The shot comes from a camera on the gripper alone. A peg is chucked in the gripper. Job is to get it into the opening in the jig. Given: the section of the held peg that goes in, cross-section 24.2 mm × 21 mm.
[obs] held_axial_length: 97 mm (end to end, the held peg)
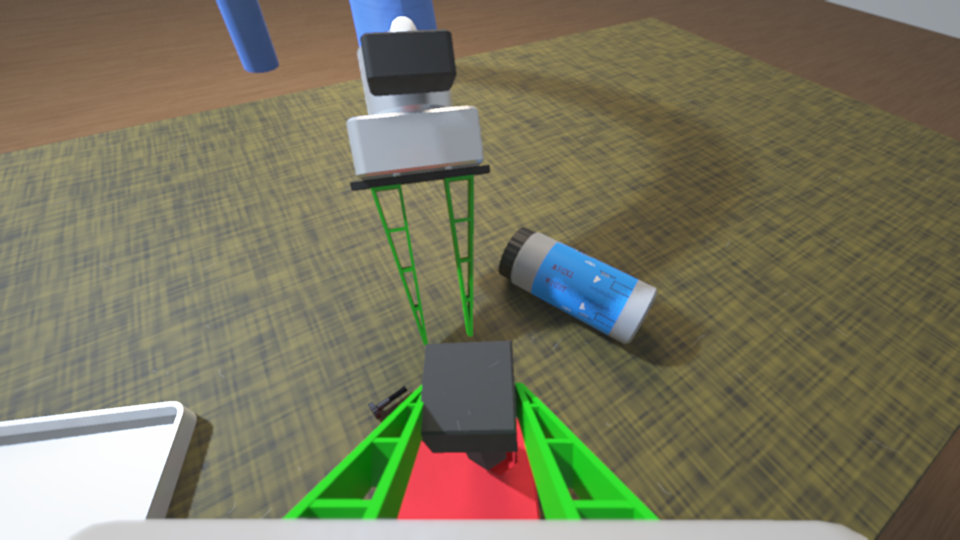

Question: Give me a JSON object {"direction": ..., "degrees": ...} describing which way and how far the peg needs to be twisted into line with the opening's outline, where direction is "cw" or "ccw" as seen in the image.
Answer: {"direction": "ccw", "degrees": 3}

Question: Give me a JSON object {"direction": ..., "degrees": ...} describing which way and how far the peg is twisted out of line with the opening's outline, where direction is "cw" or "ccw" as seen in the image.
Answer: {"direction": "cw", "degrees": 3}

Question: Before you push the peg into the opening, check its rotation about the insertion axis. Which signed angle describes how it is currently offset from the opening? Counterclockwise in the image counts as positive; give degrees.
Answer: -3°

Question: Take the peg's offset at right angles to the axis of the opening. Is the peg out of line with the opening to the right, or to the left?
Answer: left

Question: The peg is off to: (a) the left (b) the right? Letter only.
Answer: a

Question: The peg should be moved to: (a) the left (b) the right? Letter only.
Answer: b

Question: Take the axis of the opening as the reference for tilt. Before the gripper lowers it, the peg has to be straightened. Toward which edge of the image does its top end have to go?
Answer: Right

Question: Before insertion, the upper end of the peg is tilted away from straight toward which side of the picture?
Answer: Left

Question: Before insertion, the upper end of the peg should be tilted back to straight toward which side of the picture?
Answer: Right

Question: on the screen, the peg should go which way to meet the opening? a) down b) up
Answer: b

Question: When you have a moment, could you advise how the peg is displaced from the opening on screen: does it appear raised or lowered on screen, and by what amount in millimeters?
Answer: Lowered, 1 mm

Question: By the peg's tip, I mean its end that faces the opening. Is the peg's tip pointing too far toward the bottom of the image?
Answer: No

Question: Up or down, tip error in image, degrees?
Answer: Up 3°

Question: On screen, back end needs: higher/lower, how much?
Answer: Higher, 3°
